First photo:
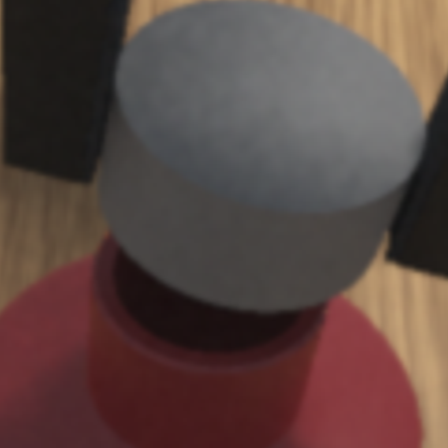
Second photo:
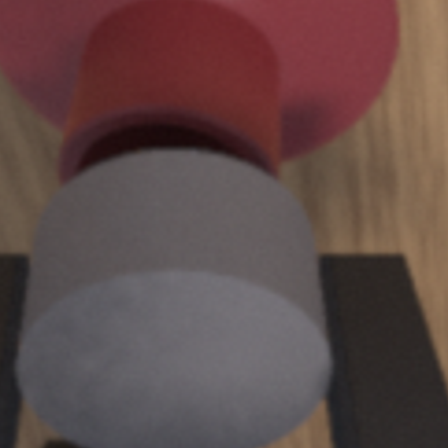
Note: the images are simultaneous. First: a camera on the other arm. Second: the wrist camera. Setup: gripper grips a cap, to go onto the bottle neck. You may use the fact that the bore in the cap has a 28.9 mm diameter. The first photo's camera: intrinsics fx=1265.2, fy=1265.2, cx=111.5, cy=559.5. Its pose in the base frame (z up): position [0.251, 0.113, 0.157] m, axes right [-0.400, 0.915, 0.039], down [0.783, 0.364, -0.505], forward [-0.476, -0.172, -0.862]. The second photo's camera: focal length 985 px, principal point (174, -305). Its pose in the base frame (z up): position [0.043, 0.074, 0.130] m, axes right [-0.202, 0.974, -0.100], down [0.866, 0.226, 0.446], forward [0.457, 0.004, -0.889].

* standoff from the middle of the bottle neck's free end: 9.3 mm
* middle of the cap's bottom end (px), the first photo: (240, 203)
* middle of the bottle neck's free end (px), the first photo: (211, 276)

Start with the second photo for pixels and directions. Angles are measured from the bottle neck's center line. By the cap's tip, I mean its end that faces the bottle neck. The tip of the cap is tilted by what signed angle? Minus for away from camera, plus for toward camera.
-3°

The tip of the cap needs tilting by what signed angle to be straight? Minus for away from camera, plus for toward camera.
+3°
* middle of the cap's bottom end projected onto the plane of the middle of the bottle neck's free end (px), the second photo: (181, 175)

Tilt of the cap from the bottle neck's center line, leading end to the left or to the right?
left

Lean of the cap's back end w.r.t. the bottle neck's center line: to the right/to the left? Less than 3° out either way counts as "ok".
right
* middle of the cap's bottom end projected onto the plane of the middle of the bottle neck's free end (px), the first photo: (230, 263)
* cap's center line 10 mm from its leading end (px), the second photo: (173, 335)
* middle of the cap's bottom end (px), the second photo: (173, 247)
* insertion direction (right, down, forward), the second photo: [0.10, -0.45, 0.89]

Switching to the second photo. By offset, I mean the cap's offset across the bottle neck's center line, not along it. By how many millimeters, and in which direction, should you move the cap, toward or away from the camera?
2.6 mm away from the camera

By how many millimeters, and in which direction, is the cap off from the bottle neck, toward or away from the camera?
2.6 mm toward the camera

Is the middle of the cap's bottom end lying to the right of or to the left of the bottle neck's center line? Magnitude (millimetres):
right, 1.6 mm

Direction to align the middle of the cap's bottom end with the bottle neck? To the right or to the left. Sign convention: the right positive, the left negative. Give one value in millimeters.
-1.6
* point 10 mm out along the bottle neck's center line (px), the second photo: (157, 264)
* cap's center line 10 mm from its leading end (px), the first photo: (262, 130)
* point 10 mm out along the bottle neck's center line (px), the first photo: (221, 211)
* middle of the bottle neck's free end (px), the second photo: (166, 187)

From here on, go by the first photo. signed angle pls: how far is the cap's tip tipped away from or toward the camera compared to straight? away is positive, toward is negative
-2°

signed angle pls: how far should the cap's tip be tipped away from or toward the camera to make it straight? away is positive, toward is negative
+2°
